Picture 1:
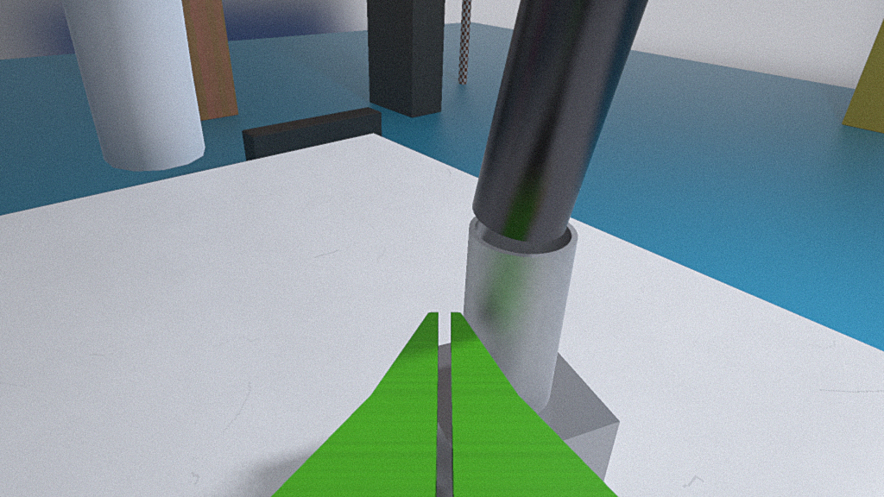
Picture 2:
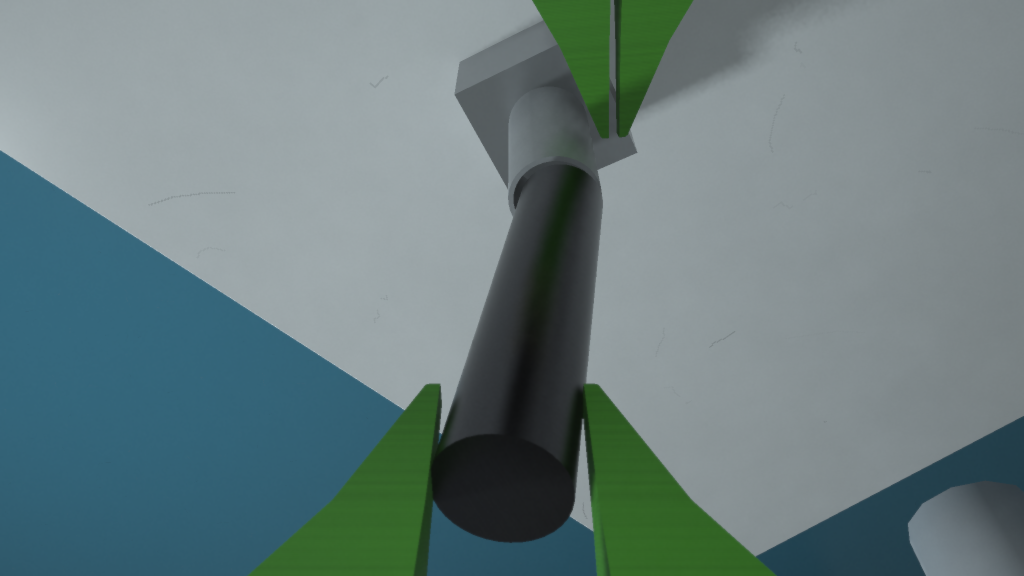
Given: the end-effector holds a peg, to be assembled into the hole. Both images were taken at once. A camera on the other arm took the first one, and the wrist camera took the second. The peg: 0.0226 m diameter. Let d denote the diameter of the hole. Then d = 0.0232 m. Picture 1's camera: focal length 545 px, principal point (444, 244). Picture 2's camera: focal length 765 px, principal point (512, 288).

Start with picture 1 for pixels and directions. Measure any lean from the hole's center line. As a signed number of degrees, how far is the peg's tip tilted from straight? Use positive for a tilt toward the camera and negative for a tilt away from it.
-4°
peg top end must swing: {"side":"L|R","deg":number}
{"side":"L","deg":9}
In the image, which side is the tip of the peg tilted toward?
Left
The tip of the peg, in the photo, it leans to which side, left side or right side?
left
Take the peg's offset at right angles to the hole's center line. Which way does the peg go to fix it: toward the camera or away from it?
Away from the camera, 1.3 mm.
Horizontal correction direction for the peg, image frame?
right
